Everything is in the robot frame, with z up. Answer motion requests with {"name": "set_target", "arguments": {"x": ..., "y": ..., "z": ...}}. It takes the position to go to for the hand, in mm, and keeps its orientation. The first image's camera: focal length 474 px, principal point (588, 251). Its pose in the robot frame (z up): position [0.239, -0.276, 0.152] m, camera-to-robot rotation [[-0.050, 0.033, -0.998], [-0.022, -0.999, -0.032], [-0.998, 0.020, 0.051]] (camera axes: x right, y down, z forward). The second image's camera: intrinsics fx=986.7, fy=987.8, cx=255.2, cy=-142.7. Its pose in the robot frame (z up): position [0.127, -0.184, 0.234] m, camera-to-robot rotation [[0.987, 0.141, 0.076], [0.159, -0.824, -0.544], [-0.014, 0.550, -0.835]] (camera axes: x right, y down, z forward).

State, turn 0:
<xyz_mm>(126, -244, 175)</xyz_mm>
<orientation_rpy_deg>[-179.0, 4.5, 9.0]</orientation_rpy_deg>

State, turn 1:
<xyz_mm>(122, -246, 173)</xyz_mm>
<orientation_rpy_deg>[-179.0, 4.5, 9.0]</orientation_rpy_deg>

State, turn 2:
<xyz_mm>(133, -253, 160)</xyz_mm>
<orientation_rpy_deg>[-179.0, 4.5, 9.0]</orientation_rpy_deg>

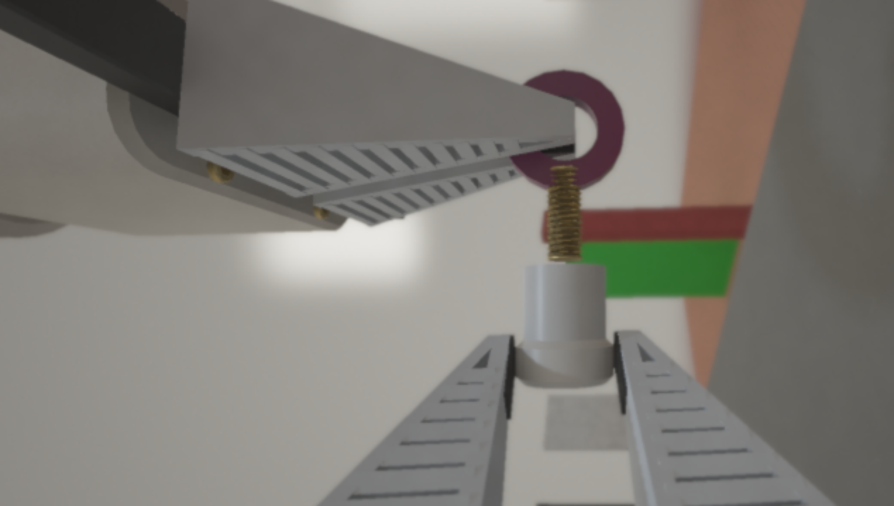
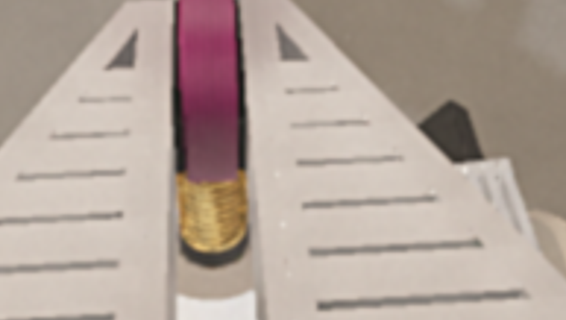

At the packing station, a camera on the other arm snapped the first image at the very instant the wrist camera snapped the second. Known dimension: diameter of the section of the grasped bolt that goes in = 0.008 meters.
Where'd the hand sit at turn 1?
(122, -246, 173)
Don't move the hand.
{"name": "set_target", "arguments": {"x": 133, "y": -253, "z": 160}}
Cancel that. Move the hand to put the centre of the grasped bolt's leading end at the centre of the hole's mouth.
{"name": "set_target", "arguments": {"x": 133, "y": -255, "z": 160}}
